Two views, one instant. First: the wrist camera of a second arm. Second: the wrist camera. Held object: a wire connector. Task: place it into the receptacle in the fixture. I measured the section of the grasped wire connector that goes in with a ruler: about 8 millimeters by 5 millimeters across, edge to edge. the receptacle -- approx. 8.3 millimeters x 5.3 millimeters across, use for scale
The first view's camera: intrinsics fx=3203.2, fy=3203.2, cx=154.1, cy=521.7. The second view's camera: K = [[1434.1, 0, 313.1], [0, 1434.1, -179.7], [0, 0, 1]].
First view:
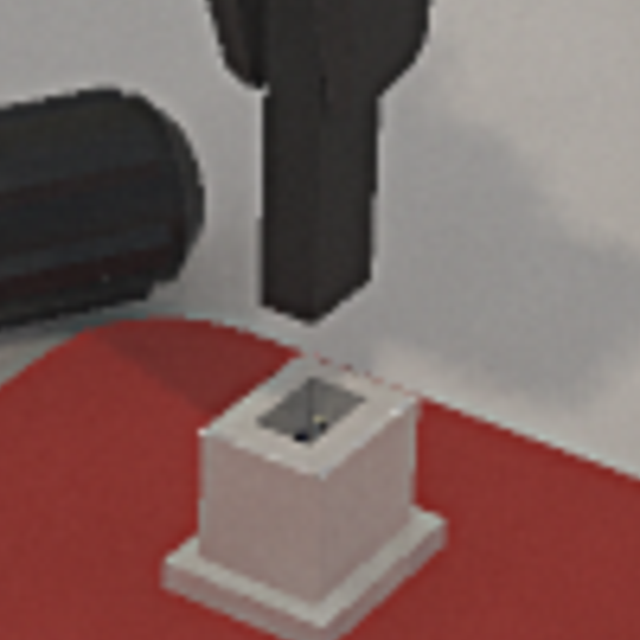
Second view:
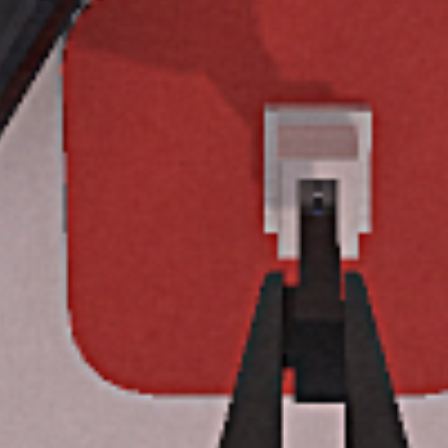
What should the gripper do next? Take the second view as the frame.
It's lined up and straight, so push it straight in.
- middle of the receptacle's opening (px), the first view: (310, 410)
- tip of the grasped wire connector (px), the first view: (315, 296)
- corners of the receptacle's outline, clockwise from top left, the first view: (252, 423), (311, 376), (368, 397), (309, 445)
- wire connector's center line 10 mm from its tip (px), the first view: (319, 180)
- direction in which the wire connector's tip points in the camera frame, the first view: [0.00, 0.82, 0.58]
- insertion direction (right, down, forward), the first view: [0.00, 0.82, 0.58]
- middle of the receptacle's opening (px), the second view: (318, 209)
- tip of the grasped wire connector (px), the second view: (318, 243)
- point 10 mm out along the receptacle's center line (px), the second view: (318, 242)
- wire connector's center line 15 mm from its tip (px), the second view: (318, 300)
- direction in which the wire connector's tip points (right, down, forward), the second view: [0.00, -0.15, 0.99]
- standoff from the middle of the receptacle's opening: 10.3 mm
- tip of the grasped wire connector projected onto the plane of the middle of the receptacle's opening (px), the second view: (318, 209)
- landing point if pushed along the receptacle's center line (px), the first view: (310, 410)
